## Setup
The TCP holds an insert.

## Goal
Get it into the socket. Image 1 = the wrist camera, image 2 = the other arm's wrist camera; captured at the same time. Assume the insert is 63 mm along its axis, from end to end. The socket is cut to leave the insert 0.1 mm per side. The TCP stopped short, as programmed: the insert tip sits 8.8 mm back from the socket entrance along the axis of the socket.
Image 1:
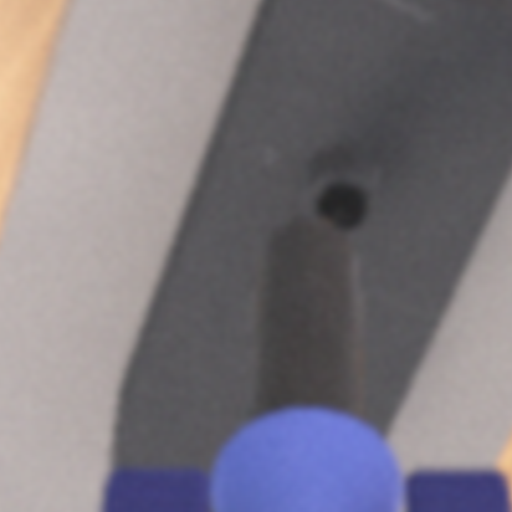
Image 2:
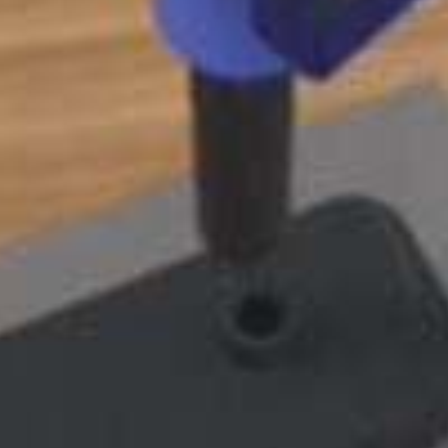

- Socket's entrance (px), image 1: (342, 207)
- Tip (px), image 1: (307, 237)
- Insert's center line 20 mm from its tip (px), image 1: (307, 342)
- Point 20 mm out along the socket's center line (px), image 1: (347, 302)
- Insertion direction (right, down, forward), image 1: [-0.01, -0.58, 0.82]
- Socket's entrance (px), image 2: (258, 315)
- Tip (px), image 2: (243, 249)
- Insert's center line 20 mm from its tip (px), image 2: (242, 148)
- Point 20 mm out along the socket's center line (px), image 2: (262, 225)
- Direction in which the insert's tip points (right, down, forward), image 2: [-0.04, 0.33, 0.94]
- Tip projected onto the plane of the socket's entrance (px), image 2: (242, 288)
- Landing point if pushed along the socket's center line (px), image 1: (306, 197)

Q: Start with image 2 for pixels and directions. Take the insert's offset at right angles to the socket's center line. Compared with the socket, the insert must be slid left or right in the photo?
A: Right

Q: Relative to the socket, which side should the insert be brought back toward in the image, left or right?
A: Right

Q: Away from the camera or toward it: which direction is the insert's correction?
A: Toward the camera.

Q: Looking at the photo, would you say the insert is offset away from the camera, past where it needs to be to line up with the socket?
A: Yes
